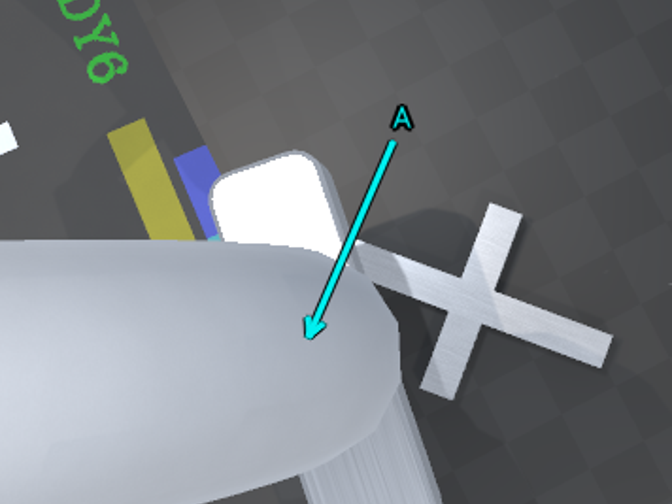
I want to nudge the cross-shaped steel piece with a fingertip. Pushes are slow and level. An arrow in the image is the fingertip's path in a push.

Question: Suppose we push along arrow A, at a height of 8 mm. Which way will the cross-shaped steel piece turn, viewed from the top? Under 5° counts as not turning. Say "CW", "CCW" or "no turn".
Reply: CCW
